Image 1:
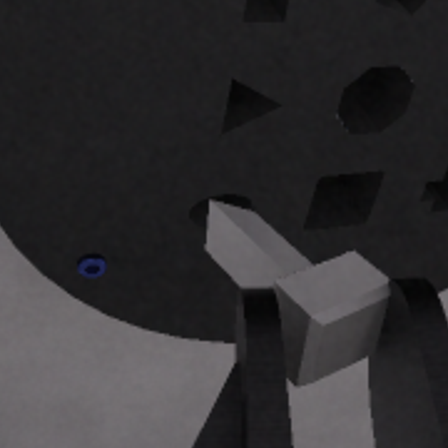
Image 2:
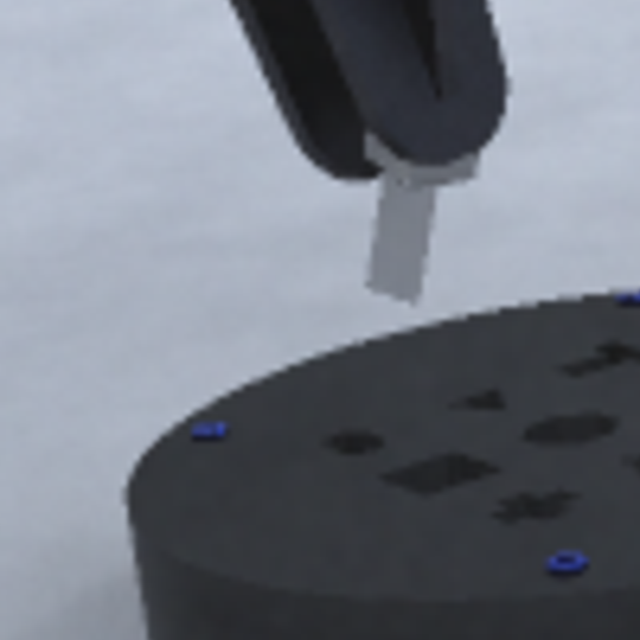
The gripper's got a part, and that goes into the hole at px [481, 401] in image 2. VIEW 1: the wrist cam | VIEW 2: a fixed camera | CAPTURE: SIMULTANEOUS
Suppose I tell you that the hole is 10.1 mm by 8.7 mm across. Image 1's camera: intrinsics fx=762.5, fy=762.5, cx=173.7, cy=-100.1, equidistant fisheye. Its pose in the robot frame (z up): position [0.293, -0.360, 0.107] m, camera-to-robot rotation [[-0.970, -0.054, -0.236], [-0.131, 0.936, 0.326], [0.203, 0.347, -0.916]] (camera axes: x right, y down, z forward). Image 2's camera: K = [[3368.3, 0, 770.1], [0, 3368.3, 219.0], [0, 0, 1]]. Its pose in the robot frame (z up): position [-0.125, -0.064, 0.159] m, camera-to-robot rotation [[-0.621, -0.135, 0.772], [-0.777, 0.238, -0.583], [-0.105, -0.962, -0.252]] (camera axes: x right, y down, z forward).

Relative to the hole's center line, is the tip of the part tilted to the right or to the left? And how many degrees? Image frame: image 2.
15.6° left

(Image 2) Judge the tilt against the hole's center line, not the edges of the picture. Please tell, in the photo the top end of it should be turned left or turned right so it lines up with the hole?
left

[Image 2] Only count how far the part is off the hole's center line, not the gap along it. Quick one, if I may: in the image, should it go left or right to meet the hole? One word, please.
right

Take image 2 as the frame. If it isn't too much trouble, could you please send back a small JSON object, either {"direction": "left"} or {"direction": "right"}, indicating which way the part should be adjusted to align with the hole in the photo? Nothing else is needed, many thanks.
{"direction": "right"}

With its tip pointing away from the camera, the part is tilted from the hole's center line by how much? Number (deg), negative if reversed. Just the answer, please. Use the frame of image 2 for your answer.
+8.7

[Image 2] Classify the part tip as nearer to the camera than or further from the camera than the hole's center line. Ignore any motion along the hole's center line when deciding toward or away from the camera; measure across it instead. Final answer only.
further
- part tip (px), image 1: (222, 220)
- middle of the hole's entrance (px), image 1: (245, 106)
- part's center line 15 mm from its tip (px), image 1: (289, 284)
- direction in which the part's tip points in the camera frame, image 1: [-0.47, -0.20, 0.86]
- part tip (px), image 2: (399, 291)
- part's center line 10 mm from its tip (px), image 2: (410, 224)
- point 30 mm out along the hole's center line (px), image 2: (453, 191)
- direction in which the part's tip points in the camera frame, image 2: [-0.18, 0.92, 0.35]
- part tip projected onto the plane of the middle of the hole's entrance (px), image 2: (415, 405)
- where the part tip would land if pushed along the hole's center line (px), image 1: (194, 143)

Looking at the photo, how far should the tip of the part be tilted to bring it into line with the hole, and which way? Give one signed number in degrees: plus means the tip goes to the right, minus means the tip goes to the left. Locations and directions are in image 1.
17.8°

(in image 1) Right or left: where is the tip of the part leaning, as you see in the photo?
left

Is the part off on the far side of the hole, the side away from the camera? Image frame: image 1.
Yes
